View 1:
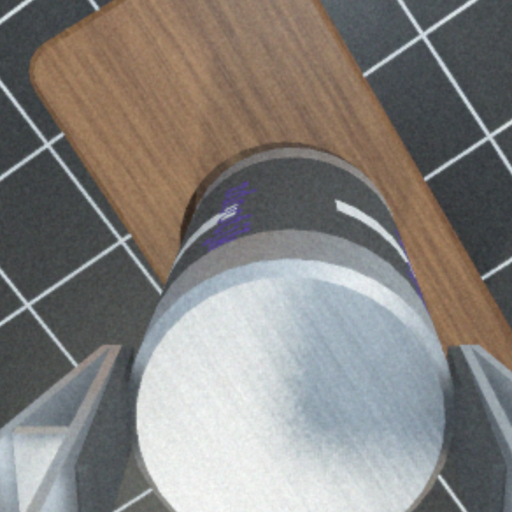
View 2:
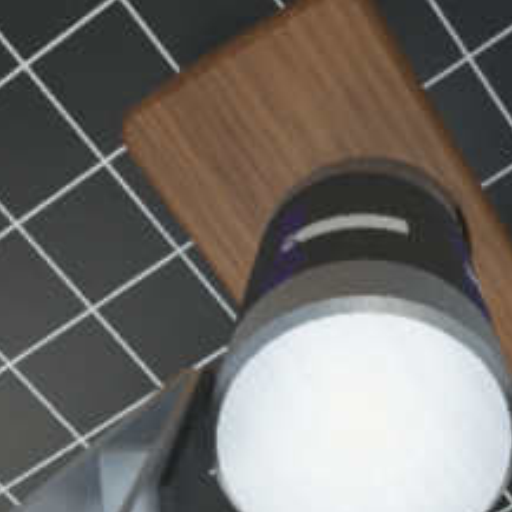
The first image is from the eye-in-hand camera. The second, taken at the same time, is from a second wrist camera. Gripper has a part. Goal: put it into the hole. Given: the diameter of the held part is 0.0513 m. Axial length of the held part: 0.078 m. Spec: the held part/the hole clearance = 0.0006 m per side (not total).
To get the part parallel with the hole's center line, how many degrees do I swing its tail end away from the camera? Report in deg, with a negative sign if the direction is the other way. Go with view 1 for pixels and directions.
-1
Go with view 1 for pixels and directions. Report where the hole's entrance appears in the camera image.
[285, 246]
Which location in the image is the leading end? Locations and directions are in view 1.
[292, 247]
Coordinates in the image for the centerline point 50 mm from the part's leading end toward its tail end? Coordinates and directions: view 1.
[291, 340]
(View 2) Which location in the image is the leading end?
[362, 253]
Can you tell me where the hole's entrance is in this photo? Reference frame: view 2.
[369, 253]
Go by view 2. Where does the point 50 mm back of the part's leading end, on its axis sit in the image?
[363, 355]
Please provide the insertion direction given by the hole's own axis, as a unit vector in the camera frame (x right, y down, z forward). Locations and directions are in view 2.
[0.00, -0.30, 0.95]
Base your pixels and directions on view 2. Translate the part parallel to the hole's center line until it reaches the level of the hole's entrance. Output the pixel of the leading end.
[362, 252]
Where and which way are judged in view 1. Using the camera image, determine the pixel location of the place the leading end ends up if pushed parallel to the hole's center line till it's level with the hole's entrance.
[292, 247]
